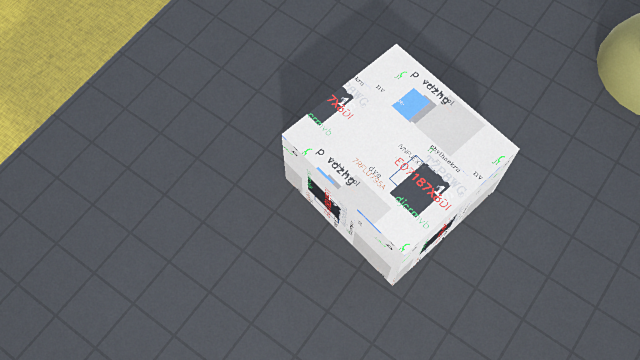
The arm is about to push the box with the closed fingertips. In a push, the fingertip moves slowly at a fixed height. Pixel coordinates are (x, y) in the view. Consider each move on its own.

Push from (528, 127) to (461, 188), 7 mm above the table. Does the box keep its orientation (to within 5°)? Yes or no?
No

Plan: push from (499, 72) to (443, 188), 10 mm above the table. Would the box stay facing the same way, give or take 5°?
No

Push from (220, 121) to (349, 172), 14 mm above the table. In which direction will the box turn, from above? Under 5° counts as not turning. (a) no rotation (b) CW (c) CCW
c

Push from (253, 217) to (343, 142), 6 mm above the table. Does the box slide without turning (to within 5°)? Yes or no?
No
